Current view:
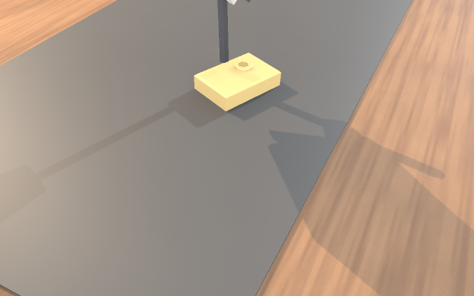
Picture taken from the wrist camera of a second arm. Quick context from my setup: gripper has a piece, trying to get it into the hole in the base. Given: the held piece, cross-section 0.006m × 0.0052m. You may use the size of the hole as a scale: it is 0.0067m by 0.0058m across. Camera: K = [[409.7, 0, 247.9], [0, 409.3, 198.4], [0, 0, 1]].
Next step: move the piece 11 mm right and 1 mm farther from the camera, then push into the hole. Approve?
No. Swing the piece's top 2° closer to the camera, pivoting on its tip. Then make that move, and guide it straight in.

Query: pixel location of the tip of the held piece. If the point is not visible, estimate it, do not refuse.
x=223, y=60

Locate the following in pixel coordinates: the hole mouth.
x=243, y=64

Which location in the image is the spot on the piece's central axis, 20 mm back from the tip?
x=222, y=26

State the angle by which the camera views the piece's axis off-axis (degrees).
63

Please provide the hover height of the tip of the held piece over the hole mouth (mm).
2

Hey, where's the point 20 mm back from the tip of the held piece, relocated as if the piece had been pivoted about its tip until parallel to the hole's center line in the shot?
x=224, y=27

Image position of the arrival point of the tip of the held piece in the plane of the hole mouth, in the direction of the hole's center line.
x=223, y=64

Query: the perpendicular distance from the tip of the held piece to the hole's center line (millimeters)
11
